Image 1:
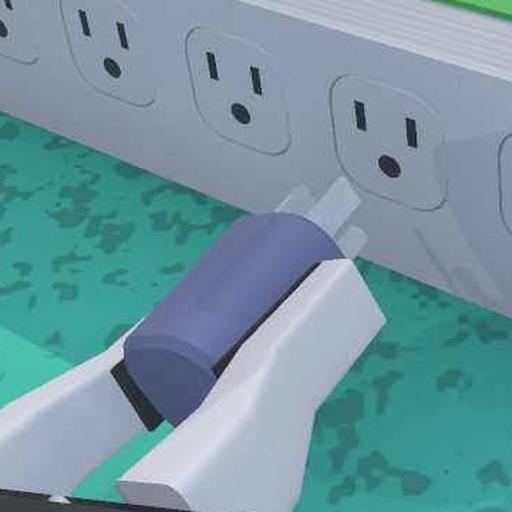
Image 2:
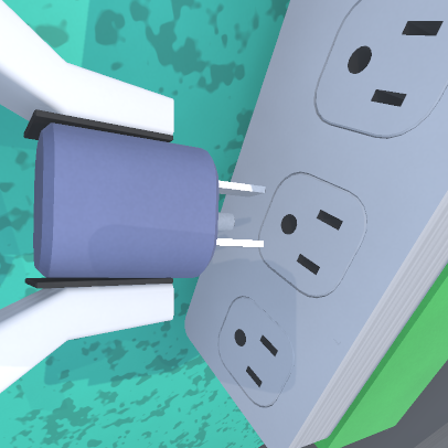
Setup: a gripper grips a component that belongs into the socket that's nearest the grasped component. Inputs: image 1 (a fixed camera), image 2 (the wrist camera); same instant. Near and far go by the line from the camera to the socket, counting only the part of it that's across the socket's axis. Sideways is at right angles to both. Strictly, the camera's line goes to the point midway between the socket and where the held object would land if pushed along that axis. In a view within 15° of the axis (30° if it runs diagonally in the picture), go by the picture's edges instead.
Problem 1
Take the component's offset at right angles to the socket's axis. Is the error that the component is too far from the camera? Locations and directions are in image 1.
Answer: Yes

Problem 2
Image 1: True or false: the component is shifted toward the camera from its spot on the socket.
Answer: False
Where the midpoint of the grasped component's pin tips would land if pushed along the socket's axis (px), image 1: (388, 166)
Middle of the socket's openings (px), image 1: (387, 144)
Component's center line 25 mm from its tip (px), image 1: (271, 297)
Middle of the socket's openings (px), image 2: (303, 233)
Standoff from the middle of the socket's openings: 16.1 mm
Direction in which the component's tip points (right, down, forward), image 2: [0.92, 0.02, 0.40]
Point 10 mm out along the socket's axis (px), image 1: (360, 170)
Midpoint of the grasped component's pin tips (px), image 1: (344, 210)
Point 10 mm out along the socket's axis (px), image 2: (276, 232)

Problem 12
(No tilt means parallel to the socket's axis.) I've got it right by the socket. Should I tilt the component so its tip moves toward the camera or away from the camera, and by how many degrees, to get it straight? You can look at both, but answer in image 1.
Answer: Tip away from the camera, 4°

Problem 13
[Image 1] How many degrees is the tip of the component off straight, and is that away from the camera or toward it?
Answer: 4°, toward the camera
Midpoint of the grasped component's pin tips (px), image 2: (244, 220)
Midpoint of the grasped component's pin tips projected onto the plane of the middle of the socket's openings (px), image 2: (288, 223)

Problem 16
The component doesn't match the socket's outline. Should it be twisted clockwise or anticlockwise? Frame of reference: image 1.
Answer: clockwise

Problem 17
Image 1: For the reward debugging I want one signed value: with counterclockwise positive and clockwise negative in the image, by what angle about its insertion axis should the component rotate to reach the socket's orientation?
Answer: -29°
